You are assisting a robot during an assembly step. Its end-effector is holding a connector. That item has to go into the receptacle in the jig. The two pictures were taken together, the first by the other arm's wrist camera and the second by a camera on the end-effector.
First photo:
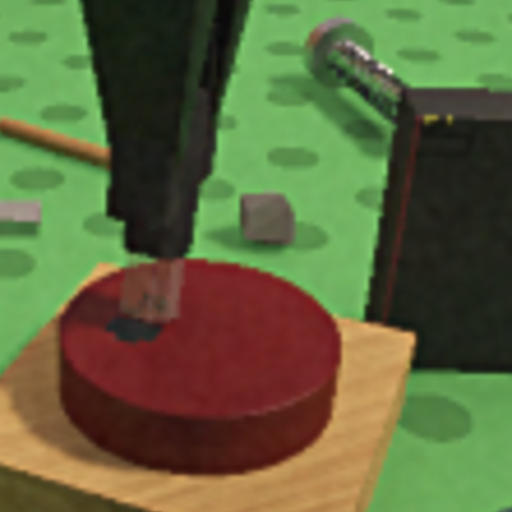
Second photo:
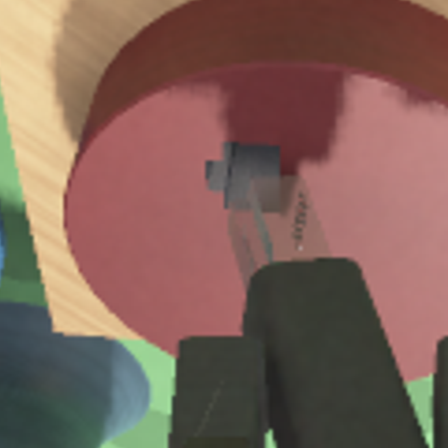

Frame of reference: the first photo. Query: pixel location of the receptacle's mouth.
[133, 329]

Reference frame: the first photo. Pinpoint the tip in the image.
[147, 315]

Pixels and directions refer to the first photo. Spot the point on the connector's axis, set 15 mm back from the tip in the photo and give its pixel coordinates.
[156, 252]

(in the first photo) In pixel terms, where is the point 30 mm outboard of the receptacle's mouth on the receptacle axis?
[137, 215]

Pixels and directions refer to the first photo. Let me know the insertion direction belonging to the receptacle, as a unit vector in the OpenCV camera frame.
[0.00, 0.85, 0.52]

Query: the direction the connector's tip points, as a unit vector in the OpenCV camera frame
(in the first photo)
[-0.11, 0.97, 0.23]

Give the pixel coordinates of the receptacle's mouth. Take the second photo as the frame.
[251, 178]

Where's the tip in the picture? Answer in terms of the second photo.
[270, 209]

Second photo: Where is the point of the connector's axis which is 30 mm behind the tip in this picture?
[332, 395]

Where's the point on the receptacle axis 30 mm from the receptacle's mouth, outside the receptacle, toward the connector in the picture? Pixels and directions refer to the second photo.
[221, 369]

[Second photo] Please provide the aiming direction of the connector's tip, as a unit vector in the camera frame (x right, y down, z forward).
[-0.28, -0.69, 0.67]

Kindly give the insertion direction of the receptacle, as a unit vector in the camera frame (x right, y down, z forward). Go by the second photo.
[0.05, -0.72, 0.69]

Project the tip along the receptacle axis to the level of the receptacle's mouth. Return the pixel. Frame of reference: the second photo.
[272, 192]

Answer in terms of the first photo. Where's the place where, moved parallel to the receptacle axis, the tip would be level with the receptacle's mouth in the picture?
[147, 325]

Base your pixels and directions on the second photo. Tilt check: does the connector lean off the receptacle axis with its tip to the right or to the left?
Left

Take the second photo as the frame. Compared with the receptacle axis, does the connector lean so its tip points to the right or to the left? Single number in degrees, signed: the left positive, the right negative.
18.6

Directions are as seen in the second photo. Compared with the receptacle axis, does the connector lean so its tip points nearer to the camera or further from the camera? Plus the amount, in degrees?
Further, 3.8°

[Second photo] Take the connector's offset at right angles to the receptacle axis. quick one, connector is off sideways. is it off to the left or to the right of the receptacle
to the right

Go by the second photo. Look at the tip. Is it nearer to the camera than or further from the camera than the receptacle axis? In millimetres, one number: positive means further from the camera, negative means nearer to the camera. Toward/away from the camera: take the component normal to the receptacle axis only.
2.0

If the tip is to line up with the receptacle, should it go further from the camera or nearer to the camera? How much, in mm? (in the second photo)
Nearer, 2.0 mm

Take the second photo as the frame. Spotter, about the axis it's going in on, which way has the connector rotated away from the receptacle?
Clockwise

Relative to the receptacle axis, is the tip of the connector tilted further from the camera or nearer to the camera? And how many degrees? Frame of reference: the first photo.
Nearer, 18.2°

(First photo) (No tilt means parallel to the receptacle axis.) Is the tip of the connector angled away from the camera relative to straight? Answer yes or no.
no
